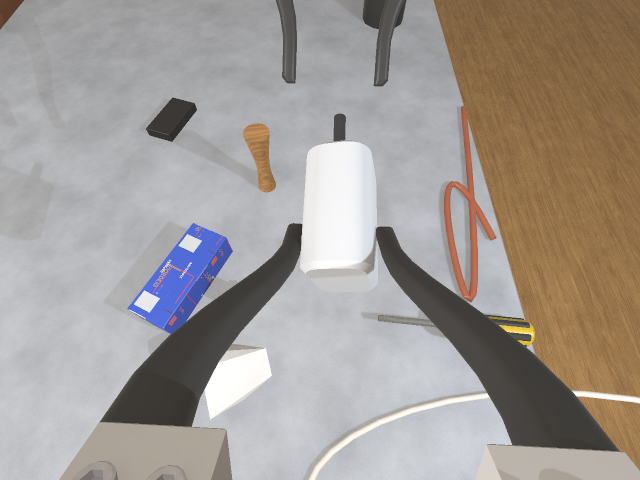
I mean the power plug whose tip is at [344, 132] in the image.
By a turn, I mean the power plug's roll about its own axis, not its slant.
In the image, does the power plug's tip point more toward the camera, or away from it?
away
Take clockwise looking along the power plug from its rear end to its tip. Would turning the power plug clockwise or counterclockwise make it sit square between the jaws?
clockwise
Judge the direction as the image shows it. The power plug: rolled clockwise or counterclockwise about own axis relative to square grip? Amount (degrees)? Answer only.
counterclockwise, 13°
